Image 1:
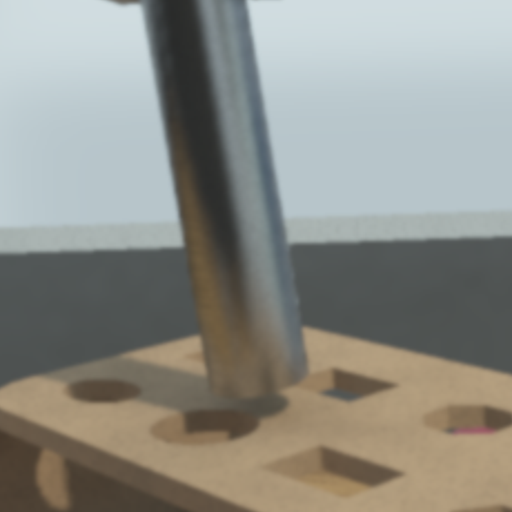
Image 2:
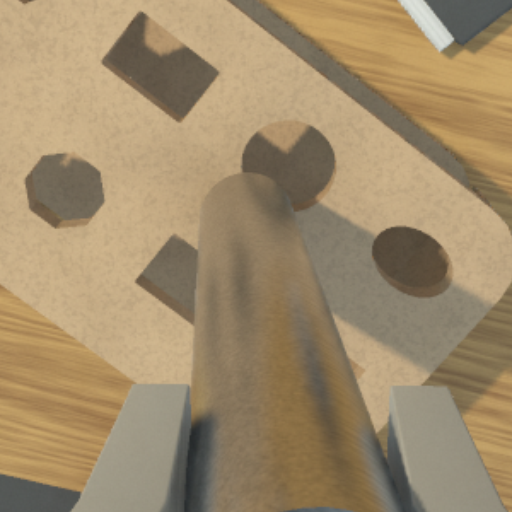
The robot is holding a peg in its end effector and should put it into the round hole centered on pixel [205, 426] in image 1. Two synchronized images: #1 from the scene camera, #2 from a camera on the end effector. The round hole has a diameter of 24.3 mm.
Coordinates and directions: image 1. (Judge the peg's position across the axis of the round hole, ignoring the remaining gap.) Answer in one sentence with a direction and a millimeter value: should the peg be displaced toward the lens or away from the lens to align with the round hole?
It should be displaced 8.2 mm toward the lens.

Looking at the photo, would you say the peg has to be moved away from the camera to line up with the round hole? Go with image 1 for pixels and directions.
No

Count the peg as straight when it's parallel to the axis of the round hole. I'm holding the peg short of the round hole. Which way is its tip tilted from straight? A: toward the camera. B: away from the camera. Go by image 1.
B

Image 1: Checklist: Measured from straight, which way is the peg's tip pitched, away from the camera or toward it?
The tip is pitched 2° away from the camera.

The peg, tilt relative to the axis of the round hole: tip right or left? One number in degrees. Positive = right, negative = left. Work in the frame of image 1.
7

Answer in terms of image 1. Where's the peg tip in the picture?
(259, 378)

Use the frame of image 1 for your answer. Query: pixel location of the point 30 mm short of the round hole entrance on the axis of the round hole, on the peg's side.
(198, 292)

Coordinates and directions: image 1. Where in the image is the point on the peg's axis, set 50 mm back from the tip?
(222, 165)

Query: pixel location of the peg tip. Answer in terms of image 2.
(246, 218)

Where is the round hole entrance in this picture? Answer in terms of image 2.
(288, 166)

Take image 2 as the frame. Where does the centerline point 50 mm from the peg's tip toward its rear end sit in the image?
(260, 309)

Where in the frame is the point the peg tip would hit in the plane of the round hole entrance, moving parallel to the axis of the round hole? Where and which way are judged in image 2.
(248, 207)

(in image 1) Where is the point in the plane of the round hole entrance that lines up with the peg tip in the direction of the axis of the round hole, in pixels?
(260, 411)

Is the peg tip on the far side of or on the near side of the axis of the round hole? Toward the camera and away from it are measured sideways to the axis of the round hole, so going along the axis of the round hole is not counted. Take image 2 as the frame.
far side

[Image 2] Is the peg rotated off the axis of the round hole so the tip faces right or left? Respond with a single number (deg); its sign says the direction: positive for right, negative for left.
-6

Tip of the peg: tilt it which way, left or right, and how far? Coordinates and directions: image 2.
6° to the right
